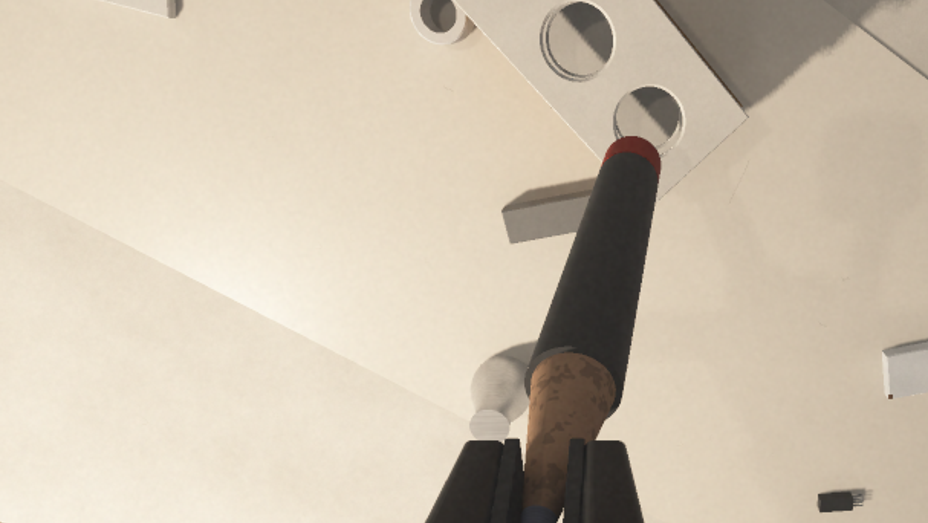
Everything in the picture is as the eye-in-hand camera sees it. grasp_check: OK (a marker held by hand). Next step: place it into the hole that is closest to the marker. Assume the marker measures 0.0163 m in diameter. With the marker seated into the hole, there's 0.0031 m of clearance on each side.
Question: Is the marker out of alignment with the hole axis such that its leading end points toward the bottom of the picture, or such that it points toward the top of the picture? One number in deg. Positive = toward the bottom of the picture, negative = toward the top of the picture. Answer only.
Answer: -9
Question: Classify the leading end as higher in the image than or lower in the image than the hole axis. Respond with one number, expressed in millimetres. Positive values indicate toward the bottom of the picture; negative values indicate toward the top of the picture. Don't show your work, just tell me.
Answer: 5.7
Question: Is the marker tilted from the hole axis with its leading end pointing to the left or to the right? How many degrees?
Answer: 6° right
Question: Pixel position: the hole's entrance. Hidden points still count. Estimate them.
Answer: (649, 123)
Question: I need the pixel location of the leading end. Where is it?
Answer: (632, 163)
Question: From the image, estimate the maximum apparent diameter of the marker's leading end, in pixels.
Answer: 51
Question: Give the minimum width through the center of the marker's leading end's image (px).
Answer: 49
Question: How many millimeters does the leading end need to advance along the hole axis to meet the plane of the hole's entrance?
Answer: Can't tell exactly when looking along the axis: probably 39 to 66 mm. A side view would help.
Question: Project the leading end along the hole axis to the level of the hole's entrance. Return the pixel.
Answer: (631, 141)
